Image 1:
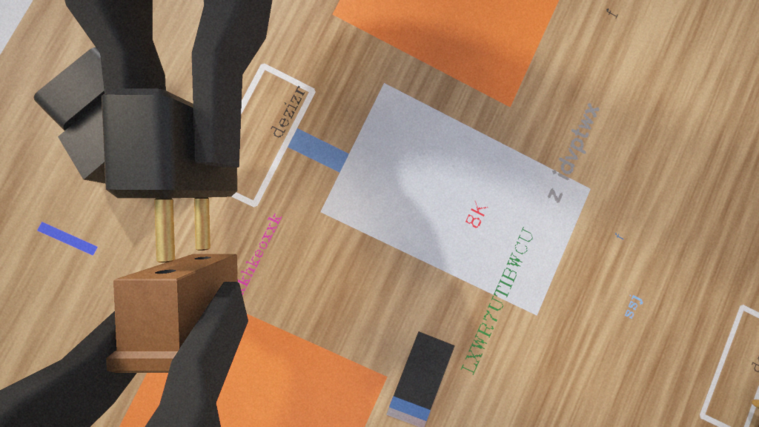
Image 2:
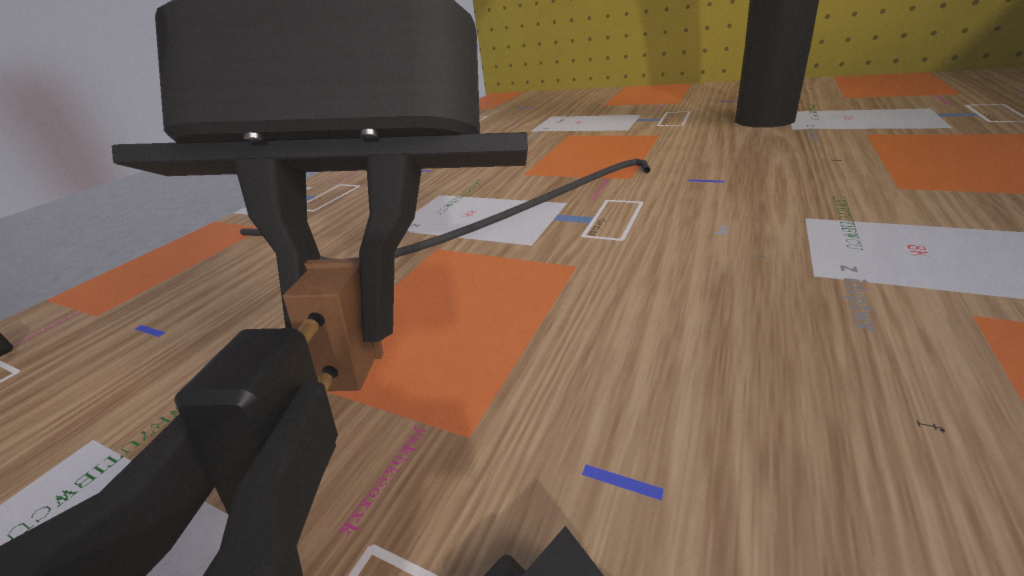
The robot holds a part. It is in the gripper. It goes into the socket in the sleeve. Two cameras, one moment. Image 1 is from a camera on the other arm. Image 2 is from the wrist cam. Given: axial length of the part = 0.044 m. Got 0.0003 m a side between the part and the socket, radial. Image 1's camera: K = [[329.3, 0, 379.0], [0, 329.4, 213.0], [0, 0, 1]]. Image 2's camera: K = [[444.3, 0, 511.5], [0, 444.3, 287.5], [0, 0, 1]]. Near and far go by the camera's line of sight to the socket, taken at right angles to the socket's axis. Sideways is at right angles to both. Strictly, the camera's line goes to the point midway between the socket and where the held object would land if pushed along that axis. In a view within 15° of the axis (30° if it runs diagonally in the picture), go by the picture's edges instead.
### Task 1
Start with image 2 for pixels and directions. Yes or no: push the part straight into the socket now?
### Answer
Yes. It's lined up and straight, so slide it straight in.

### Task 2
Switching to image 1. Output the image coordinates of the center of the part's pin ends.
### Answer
[186, 255]

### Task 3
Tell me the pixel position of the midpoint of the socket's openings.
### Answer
[185, 264]

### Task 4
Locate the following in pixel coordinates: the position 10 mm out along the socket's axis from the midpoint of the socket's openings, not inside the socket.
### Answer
[184, 231]

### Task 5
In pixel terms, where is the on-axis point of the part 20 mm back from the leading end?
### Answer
[184, 188]

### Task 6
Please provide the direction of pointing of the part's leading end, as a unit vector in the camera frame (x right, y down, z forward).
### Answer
[-0.01, 1.00, 0.06]

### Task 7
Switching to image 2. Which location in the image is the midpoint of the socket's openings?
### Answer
[323, 346]

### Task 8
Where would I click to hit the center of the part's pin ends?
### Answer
[319, 352]

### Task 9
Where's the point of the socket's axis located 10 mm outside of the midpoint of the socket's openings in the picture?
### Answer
[310, 366]

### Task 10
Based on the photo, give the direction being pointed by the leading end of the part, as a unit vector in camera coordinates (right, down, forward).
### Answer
[0.00, -0.45, 0.89]

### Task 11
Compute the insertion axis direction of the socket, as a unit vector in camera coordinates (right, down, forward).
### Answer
[-0.01, -0.45, 0.89]

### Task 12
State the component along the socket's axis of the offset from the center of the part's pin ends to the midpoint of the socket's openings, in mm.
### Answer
3

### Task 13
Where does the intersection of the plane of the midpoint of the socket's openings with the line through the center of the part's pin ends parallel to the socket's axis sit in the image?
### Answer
[322, 346]

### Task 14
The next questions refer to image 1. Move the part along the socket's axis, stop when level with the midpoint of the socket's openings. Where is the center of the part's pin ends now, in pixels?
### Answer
[186, 264]

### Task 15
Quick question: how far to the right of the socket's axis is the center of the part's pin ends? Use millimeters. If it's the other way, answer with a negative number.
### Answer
0
